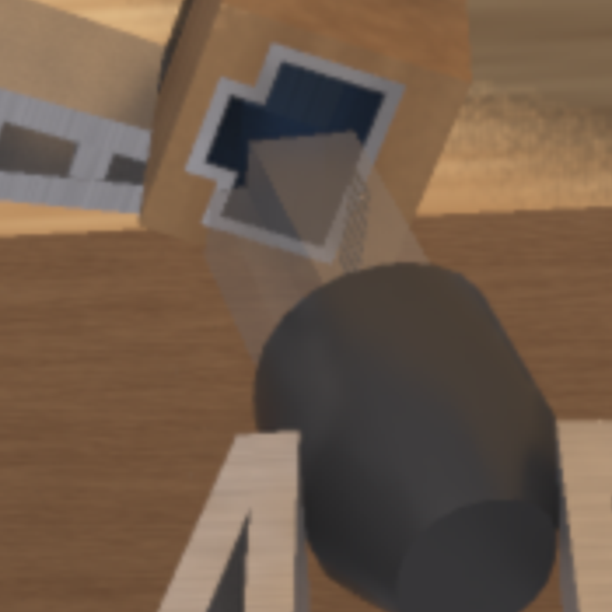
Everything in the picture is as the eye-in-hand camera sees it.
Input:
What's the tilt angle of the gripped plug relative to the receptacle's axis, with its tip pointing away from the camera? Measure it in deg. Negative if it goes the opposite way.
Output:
-5

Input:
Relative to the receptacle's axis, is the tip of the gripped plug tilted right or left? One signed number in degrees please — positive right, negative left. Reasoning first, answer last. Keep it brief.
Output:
Tip at [292, 212]
30 mm back along its center line: [462, 540]
If it were straight, that would be at [277, 513]
The difference has a component of 188.2 px right
At about 19.09 px/mm, that's 188.2 / 19.09 = 9.9 mm
Its back end leans asin(9.9 / 30) = 19° that way, so its tip points left
Answer: -19

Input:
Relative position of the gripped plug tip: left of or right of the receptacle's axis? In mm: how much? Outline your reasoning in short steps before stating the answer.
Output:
Tip at [292, 212], receptacle at [302, 155]
Gap along the axis ≈ 3.2 mm
Pushed straight in, it lands at [293, 185]
Its miss has a component of 7.0 px left
Scale that way ≈ 16.07 px/mm
Offset = 7.0 / 16.07 = 0.4 mm
Answer: 0.4 mm left

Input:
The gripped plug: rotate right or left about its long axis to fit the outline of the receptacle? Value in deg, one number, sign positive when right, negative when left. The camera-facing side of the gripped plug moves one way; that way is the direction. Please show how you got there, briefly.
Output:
Across its tip, its midline runs from [224, 220] to [360, 205]
Matched to the receptacle, that would run from [227, 205] to [356, 220]
So it's rolled about 15° left
Answer: 15

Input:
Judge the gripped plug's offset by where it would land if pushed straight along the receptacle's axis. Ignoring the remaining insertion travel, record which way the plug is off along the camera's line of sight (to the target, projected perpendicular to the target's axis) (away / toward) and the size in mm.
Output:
Away, 2.2 mm

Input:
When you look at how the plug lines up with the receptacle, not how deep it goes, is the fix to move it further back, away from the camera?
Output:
No
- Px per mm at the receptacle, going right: 16.1
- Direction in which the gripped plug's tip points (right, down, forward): [-0.30, -0.50, 0.81]
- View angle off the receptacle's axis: 30°
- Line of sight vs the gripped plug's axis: 40°
